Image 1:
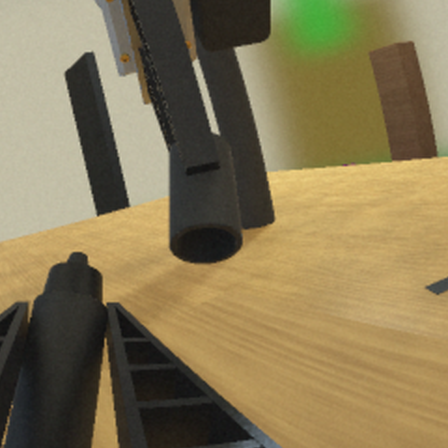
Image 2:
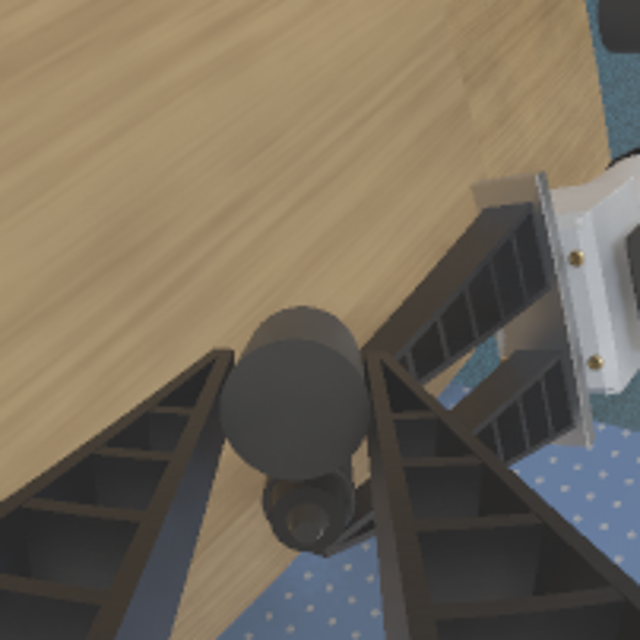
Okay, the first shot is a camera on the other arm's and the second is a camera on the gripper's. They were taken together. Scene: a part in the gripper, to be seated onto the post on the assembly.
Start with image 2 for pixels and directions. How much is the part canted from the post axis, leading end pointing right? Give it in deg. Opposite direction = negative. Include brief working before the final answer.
Leading end at (302,361)
30 mm back along its center line: (295,404)
If it were straight, that would be at (295,404)
The difference has a component of 0.0 px right
At about 7.48 px/mm, that's 0.0 / 7.48 = 0.0 mm
Its back end leans asin(0.0 / 30) = 0° that way
Final answer: 0

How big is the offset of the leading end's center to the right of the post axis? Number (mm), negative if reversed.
-3.5

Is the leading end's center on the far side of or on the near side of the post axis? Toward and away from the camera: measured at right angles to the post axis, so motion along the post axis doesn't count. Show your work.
Image 2: leading end at (302,361), post at (306,533)
Image 1: leading end at (206,245), post at (78,256)
Let g be the gap along the axis, d the offset away from image 2's camera, and s the offset to the right in image 2
s ≈ -3.5 mm
In image 2 it looks -30.1 mm out along the axis: 0.42 g + 0.91 d + 0.03 s = -30.1
In image 1 it looks 7.1 mm out along the axis: 0.85 g - 0.21 d + 0.48 s = 7.1
Solving: g = 2.0 mm, d = -33.9 mm
Final answer: near side
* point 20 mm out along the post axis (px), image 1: (87,199)
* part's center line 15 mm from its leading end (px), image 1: (203,201)
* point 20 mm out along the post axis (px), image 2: (303,582)
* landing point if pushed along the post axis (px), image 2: (302,358)
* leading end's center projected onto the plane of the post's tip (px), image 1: (206,252)
